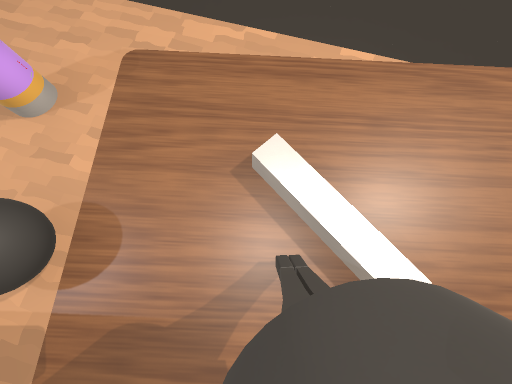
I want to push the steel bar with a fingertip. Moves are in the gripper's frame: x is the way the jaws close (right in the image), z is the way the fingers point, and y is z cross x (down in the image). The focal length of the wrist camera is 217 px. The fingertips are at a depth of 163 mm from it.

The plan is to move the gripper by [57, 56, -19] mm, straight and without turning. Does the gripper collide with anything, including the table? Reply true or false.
false

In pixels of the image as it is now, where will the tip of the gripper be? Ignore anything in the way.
[376, 349]

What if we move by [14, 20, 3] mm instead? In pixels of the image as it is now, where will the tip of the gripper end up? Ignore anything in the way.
[306, 284]

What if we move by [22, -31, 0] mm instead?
[316, 219]

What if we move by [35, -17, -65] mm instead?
[390, 271]
